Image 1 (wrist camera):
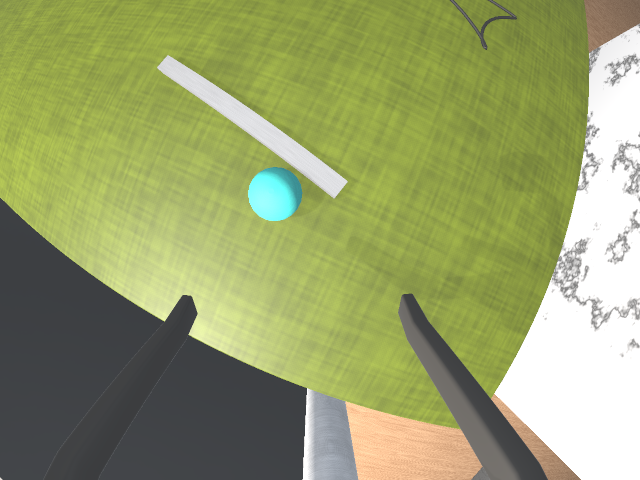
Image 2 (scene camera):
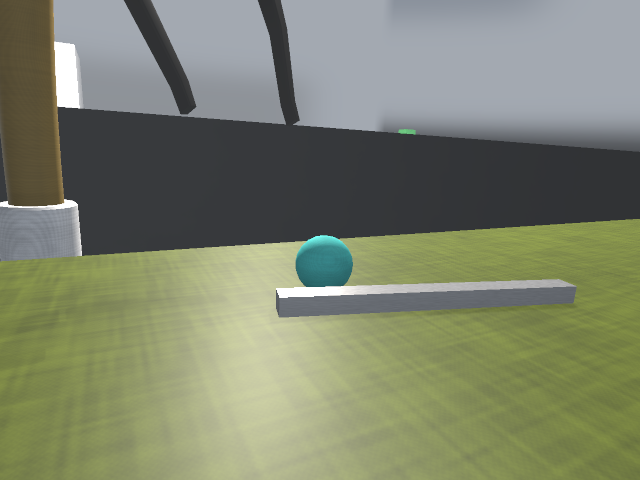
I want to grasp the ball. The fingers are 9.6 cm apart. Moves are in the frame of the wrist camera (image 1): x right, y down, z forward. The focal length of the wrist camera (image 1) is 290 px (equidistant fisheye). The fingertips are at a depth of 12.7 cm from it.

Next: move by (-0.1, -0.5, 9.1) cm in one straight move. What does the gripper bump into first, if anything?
Nothing

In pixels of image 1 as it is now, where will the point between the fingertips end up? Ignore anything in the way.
(303, 273)

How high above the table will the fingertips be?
3.5 cm

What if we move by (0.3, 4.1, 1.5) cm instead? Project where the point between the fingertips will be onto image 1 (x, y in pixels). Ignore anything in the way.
(303, 374)

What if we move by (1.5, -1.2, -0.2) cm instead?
(327, 281)

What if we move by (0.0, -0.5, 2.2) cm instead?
(298, 289)

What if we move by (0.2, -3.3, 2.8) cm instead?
(303, 235)

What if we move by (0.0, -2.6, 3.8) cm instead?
(300, 246)

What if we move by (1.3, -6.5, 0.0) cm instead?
(322, 162)

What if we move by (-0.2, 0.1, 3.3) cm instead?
(295, 295)
